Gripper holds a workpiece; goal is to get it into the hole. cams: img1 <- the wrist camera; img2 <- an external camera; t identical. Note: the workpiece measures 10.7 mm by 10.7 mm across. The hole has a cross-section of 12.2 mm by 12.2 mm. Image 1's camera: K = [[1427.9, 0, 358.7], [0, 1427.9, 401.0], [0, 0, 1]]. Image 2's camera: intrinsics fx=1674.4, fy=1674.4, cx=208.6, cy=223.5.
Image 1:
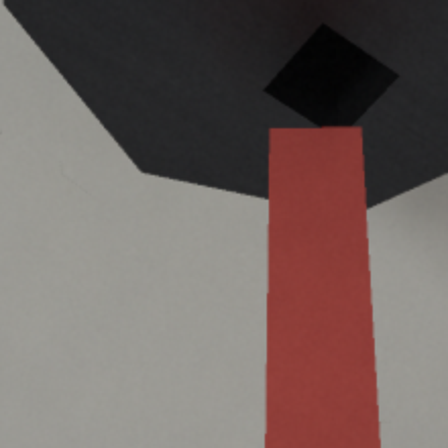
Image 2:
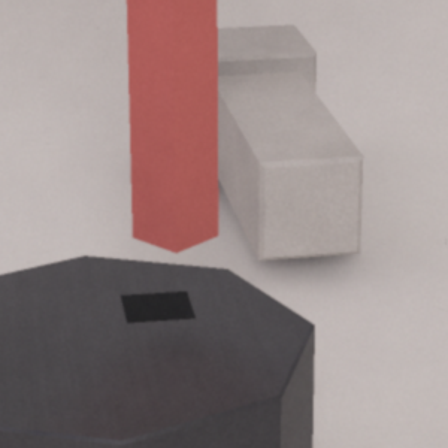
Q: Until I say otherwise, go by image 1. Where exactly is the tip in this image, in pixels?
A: (316, 165)
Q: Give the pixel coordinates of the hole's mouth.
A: (331, 83)
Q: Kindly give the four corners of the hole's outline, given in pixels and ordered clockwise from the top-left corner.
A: (322, 22), (400, 75), (339, 139), (262, 90)
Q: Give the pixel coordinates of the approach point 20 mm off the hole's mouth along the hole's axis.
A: (334, 182)
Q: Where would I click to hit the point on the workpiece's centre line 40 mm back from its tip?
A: (322, 407)
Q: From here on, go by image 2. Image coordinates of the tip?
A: (175, 237)
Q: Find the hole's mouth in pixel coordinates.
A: (157, 306)
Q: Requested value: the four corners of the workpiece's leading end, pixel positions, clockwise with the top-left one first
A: (132, 237), (174, 221), (218, 236), (176, 253)
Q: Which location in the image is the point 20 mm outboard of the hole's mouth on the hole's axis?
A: (155, 201)
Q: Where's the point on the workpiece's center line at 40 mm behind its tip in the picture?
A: (172, 14)
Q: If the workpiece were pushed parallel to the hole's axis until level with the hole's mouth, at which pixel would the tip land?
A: (176, 305)
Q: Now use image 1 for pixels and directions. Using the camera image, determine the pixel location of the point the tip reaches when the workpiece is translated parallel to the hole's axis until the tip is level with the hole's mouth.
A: (314, 101)
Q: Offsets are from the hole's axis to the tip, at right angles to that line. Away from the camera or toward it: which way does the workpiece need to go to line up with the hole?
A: toward
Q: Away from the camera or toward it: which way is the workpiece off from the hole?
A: away
